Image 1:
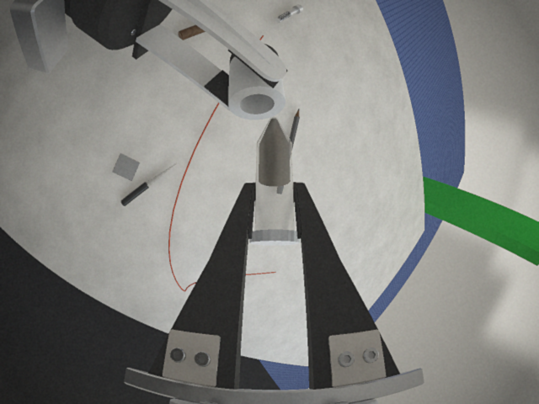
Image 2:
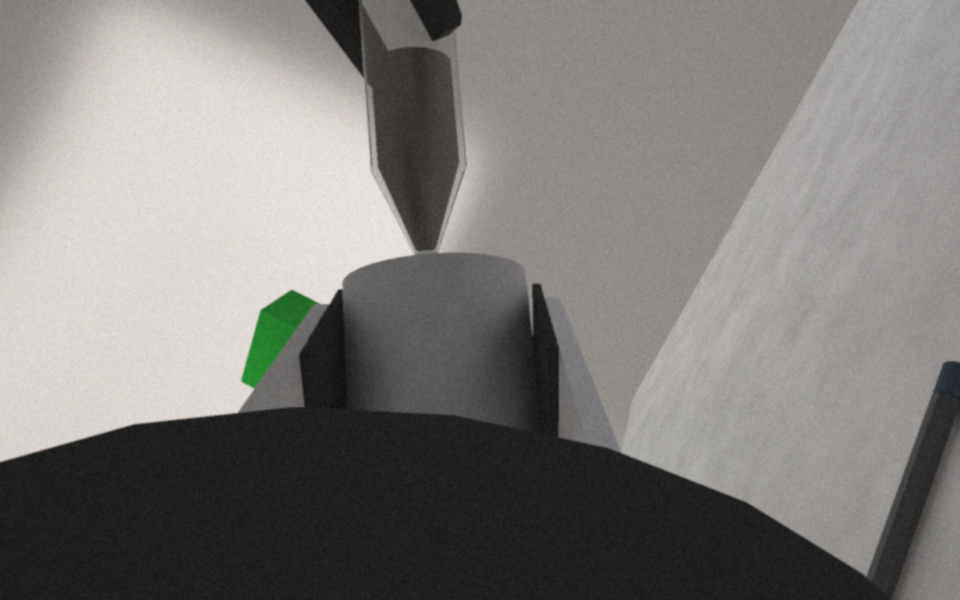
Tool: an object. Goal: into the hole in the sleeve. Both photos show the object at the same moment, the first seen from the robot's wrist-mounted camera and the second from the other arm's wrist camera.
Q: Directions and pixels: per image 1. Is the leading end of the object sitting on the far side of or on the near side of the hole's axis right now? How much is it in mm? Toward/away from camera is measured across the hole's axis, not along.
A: far side, 4.4 mm

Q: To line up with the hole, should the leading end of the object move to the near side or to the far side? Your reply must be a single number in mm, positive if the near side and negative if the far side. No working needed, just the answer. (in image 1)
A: +4.4

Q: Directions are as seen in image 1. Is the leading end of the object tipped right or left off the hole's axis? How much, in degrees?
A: right, 4.3 deg

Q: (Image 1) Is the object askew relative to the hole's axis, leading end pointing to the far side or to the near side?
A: far side

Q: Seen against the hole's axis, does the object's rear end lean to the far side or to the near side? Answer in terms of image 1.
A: near side

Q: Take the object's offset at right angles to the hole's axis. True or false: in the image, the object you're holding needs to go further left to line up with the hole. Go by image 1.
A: True

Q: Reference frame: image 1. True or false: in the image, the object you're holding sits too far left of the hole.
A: False
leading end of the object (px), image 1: (273, 119)
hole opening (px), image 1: (257, 104)
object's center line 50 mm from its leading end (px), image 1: (274, 199)
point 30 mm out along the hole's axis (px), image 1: (260, 148)
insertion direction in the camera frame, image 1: [-0.08, -0.97, 0.21]
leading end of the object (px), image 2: (425, 253)
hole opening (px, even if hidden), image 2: (434, 280)
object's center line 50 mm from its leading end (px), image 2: (407, 21)
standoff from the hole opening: 8.7 mm
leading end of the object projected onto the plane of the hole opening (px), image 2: (428, 294)
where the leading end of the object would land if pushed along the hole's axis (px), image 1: (272, 107)

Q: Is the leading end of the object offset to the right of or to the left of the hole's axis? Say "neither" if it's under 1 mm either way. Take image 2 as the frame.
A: left

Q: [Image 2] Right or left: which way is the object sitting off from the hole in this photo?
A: left
